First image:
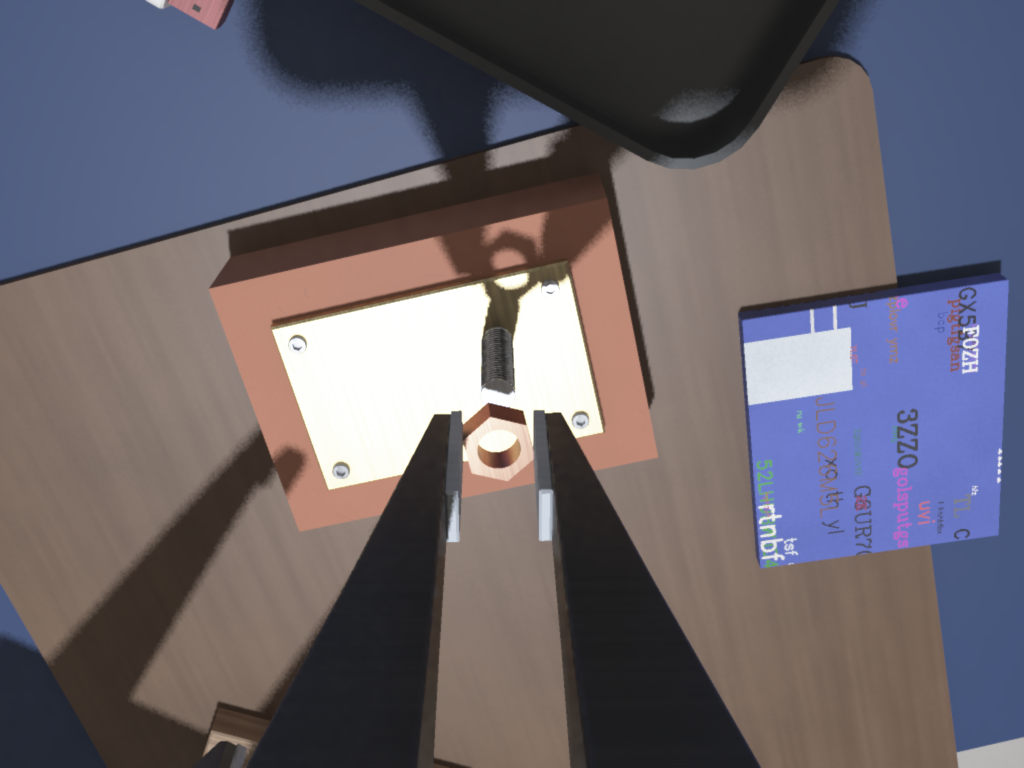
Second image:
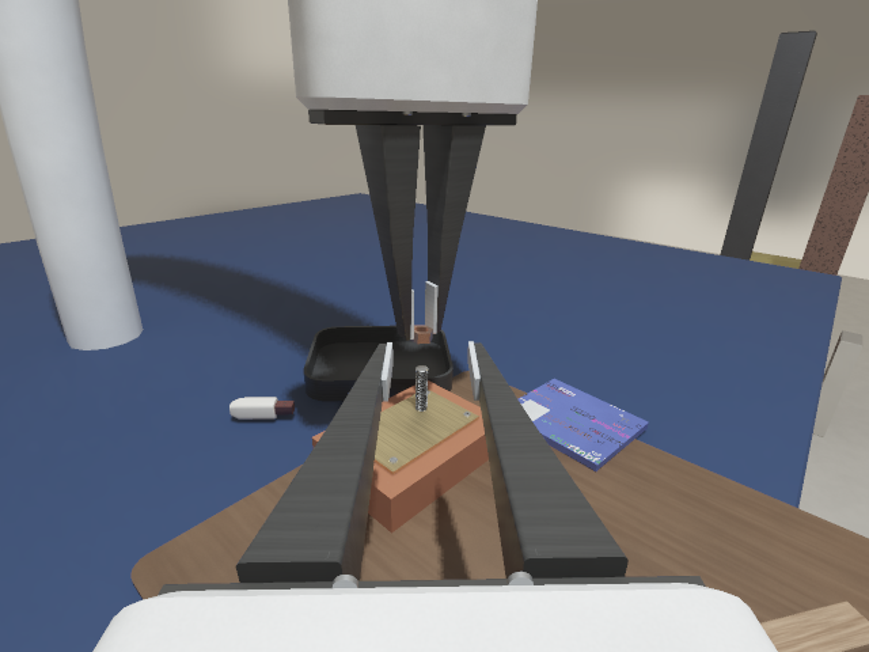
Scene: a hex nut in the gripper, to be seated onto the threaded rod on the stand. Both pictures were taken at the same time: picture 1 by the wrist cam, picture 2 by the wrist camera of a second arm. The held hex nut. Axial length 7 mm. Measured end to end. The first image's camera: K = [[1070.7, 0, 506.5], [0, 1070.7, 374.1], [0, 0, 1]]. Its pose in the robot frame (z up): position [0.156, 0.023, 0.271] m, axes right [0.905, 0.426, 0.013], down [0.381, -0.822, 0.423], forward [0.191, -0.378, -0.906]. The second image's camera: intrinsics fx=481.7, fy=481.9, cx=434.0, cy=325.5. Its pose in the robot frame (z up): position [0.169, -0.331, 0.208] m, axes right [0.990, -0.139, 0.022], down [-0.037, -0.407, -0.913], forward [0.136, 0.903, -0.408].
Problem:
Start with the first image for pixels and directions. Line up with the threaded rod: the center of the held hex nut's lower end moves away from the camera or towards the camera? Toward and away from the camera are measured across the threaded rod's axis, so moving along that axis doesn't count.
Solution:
Away

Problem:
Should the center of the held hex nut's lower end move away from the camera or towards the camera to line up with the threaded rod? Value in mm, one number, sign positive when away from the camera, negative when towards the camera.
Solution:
1

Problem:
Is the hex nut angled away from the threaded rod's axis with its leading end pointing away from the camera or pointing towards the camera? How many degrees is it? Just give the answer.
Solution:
0°

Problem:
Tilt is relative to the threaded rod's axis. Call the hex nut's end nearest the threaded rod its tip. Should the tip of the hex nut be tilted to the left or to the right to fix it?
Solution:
The tip should be tilted to the right.

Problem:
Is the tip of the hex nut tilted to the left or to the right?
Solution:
The tip is tilted to the left.
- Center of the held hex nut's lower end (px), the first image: (496, 433)
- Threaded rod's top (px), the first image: (497, 395)
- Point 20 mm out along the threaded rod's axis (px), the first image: (498, 439)
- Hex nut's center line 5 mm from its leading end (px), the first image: (498, 445)
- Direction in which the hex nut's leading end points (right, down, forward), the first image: [-0.08, -0.43, 0.90]
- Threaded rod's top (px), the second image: (421, 368)
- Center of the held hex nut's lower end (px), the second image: (420, 339)
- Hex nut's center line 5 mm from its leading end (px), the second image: (421, 332)
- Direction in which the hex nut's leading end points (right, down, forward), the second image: [-0.08, 0.92, 0.37]
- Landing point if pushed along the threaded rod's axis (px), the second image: (420, 367)
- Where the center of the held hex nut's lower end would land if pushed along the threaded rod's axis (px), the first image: (496, 391)

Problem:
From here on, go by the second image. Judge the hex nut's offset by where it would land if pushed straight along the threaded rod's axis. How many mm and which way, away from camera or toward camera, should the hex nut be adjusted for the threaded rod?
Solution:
1 mm toward the camera.

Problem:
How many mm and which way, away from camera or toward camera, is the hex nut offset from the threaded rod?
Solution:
1 mm away from the camera.
